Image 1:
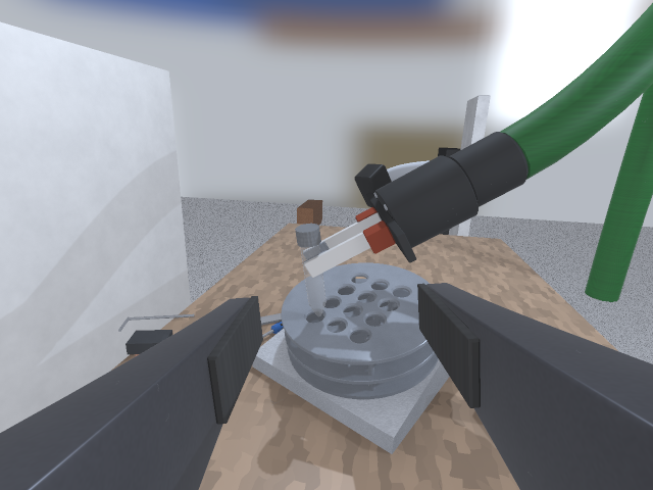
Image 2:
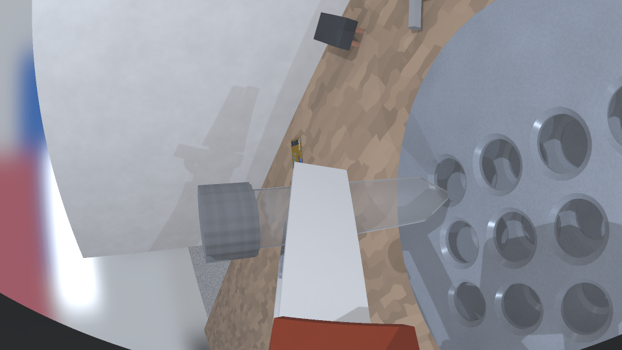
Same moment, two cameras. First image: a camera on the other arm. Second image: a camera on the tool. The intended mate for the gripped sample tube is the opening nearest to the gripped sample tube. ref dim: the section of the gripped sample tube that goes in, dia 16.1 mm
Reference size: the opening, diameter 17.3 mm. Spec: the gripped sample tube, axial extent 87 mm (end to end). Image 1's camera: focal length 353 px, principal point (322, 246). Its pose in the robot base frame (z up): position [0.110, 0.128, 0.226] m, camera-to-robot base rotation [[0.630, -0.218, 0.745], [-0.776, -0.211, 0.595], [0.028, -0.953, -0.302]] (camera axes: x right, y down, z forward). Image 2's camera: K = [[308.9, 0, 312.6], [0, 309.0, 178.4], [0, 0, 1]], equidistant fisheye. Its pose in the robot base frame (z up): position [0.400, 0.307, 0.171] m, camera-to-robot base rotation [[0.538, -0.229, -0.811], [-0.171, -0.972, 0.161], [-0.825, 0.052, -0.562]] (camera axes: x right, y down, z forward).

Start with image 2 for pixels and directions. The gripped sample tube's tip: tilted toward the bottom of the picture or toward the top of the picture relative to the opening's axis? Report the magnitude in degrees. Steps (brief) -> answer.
Tip at (445, 195)
50 mm back along its center line: (329, 210)
If it were straight, that would be at (327, 216)
The difference has a component of 5.7 px toward the top of the picture
At about 3.38 px/mm, that's 5.7 / 3.38 = 1.7 mm
Its back end leans asin(1.7 / 50) = 2° that way, so its tip points toward the bottom of the picture
Final answer: down, 2°
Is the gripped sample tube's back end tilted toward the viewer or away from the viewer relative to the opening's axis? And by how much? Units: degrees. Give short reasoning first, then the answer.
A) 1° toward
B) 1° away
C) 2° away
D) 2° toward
If it were straight, the gripped sample tube would be seen about 44° from end-on
It's seen about 42° from end-on
Its back end leans 44 - 42 = 2° toward the viewer, so its tip points away from the viewer
Final answer: D
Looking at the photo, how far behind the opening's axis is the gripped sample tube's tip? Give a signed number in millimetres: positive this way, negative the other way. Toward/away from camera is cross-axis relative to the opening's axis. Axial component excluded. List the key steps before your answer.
Image 2: tip at (445, 195), opening at (446, 180)
Image 1: tip at (319, 315), opening at (314, 315)
Let g be the gap along the axis, d the offset away from image 2's camera, and s the offset downward in image 2
s ≈ 5.5 mm
In image 2 it looks 1.3 mm out along the axis: 0.68 g + 0.73 d - 0.02 s = 1.3
In image 1 it looks -0.5 mm out along the axis: 0.79 g - 0.4 d - 0.46 s = -0.5
Solving: g = 2.4 mm, d = -0.3 mm
Final answer: -0.3
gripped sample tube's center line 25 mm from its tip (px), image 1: (316, 292)
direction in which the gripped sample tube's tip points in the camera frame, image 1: [0.11, 0.91, 0.41]
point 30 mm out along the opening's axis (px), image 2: (385, 190)
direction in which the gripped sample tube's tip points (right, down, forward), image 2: [0.91, -0.06, 0.40]
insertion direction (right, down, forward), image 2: [0.92, -0.10, 0.38]
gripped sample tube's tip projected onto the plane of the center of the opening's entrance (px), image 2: (449, 194)
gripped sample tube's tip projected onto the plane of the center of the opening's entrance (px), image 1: (319, 317)
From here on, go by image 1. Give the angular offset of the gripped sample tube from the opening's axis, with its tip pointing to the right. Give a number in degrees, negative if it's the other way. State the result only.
0
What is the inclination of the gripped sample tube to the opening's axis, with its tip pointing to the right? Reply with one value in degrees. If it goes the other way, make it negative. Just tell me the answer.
0
